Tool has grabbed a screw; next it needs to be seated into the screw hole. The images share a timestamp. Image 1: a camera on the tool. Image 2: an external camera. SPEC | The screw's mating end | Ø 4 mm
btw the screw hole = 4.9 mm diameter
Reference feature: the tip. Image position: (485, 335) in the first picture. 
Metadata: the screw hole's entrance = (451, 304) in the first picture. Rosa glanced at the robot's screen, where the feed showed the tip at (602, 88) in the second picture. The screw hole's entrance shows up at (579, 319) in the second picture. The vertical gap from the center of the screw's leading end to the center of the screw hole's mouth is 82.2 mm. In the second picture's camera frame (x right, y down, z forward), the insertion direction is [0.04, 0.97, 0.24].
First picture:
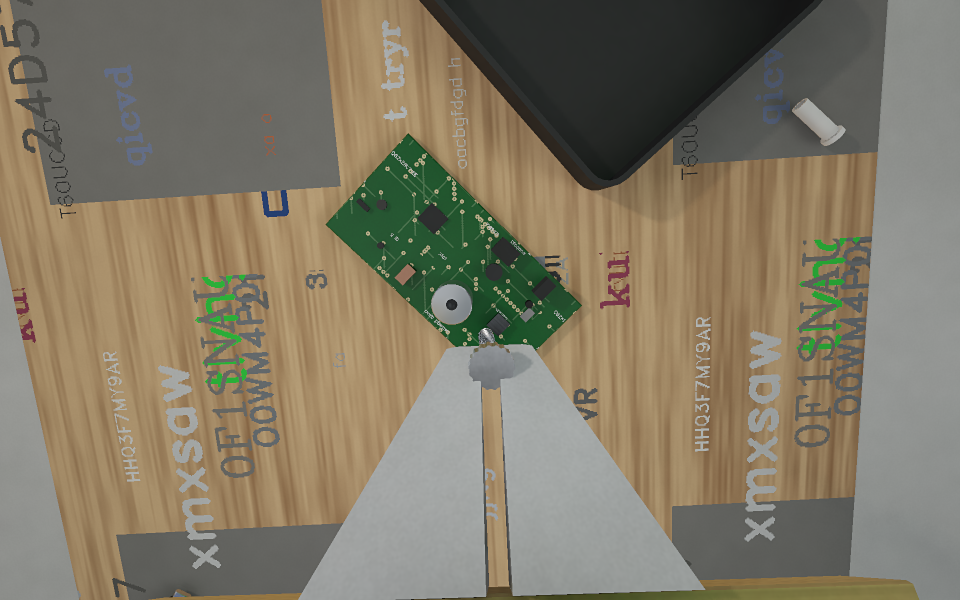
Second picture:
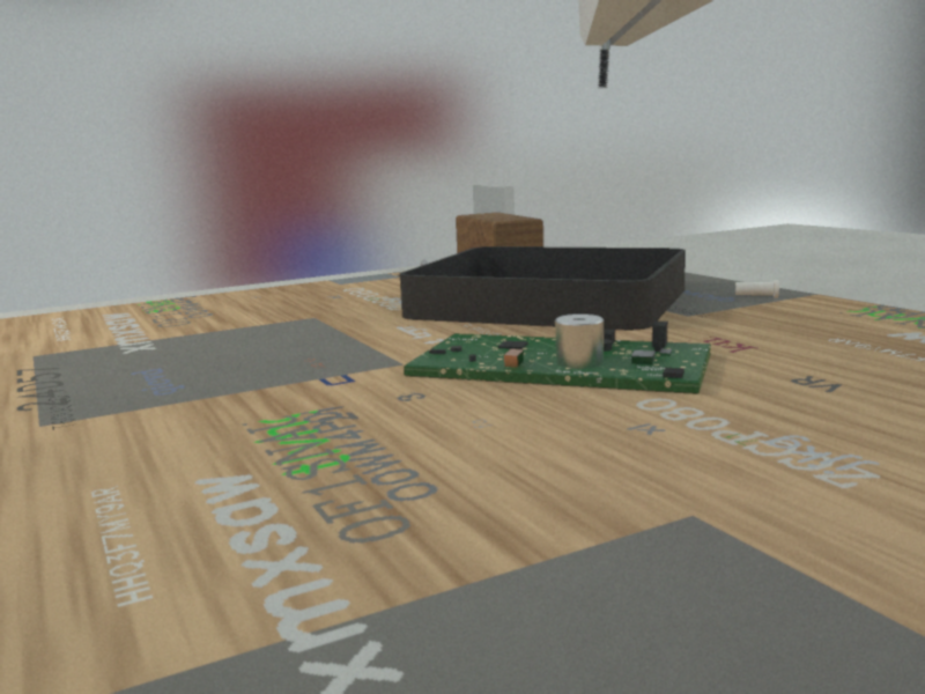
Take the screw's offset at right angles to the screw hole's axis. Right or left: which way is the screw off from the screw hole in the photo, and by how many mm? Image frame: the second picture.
Right, 8.8 mm
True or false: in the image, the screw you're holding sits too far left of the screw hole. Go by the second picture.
False
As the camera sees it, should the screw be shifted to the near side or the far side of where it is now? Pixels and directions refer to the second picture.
the near side
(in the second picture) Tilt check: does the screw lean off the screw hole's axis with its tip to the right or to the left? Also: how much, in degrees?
Left, 3°
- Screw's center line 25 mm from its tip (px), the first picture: (491, 367)
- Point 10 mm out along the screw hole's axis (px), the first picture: (450, 308)
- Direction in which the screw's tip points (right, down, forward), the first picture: [-0.04, -0.19, 0.98]
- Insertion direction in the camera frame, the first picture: [0.01, -0.16, 0.99]
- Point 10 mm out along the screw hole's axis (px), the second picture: (579, 292)
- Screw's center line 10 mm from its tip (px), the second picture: (604, 58)
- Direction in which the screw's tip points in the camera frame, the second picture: [-0.01, 0.97, 0.25]
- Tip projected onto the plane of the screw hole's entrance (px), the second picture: (602, 311)
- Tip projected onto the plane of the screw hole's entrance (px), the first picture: (485, 290)
